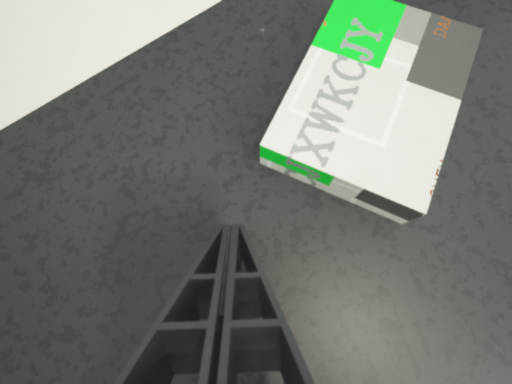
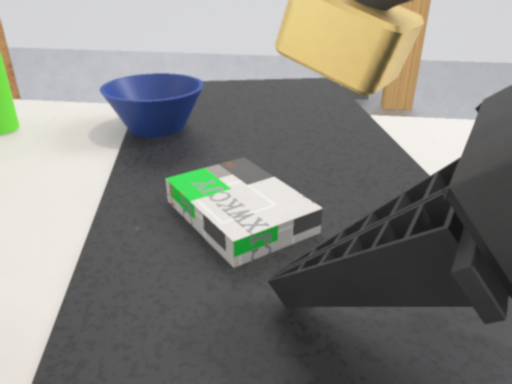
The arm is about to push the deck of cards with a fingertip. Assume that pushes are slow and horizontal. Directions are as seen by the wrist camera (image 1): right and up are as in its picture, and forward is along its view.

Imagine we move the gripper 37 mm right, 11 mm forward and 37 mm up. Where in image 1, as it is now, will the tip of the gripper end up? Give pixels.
(330, 141)

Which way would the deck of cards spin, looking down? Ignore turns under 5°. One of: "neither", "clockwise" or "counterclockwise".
neither
